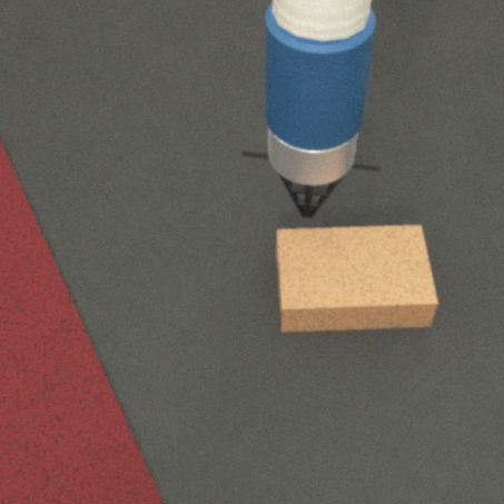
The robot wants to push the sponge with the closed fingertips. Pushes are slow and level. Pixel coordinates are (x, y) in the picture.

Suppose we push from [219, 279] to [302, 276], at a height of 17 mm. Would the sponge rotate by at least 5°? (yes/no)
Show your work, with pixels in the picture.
In the picture, it goes mostly right.
The center of mass is at [352, 277].
The push's line passes through the center of mass.
Pushing right, through the center of mass, slides it with almost no turn.
Answer: no
